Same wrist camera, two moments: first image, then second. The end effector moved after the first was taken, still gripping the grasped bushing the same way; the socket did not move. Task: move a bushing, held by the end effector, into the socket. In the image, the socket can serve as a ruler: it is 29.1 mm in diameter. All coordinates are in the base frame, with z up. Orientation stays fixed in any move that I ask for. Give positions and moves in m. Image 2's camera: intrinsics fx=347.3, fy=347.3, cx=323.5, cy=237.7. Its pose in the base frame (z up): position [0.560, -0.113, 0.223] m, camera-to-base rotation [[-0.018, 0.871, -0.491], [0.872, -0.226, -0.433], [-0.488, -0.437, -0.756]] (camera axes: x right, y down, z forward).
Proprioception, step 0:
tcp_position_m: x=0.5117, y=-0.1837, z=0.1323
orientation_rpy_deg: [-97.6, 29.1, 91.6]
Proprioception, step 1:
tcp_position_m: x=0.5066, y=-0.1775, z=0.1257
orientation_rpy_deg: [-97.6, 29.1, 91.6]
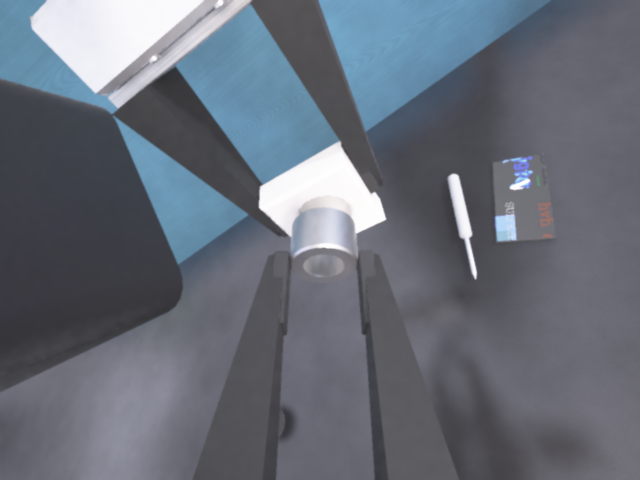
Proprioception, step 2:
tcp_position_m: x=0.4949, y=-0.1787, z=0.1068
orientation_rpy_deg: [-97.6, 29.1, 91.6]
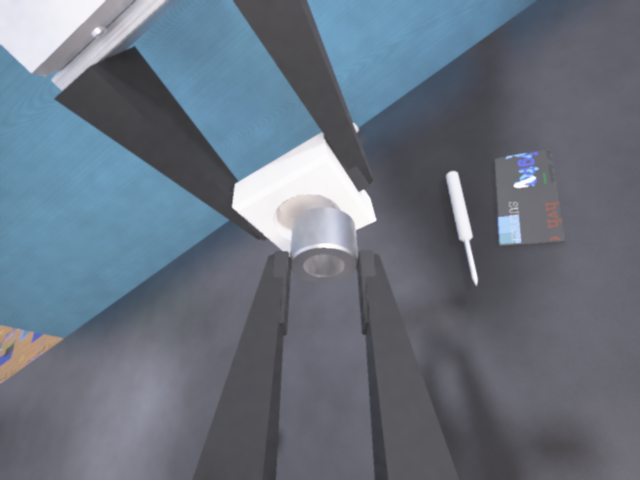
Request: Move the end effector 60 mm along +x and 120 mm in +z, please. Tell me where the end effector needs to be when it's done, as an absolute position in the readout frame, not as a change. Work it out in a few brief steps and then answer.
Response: Now at x=0.4949, y=-0.1787, z=0.1068
Move by x=0.0600, y=0.0000, z=0.1200
x: 0.4949 + 0.0600 = 0.5549
y: -0.1787 + 0.0000 = -0.1787
z: 0.1068 + 0.1200 = 0.2268
So: x=0.5549, y=-0.1787, z=0.2268
